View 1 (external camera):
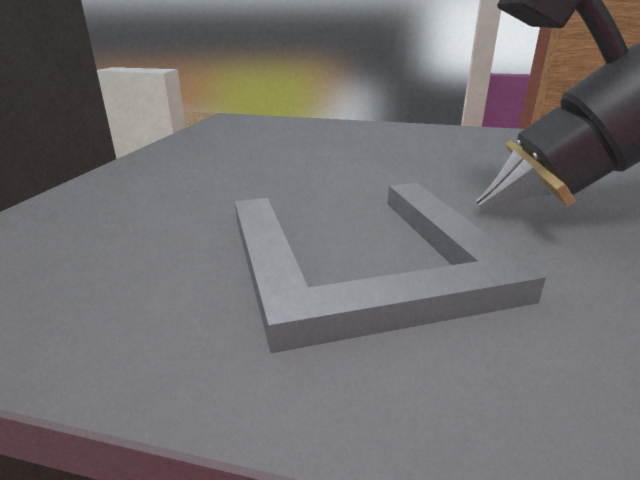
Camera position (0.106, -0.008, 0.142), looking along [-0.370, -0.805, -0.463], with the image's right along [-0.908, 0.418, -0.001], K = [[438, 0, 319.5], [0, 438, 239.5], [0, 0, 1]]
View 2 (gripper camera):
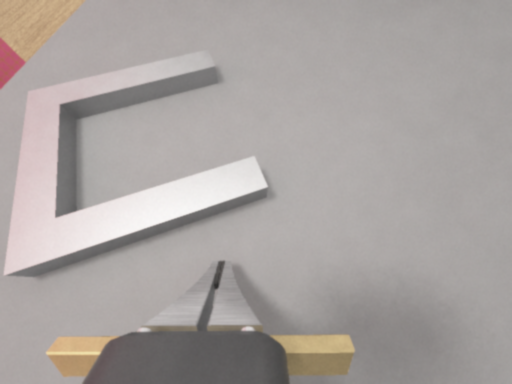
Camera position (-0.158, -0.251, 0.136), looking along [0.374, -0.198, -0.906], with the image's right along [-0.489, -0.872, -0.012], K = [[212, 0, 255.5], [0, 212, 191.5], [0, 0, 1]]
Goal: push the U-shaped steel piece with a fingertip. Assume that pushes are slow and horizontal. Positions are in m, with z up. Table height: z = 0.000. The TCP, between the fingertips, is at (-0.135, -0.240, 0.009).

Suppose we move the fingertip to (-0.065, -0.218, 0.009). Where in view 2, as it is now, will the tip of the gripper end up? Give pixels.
(148, 184)

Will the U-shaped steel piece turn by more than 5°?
No.
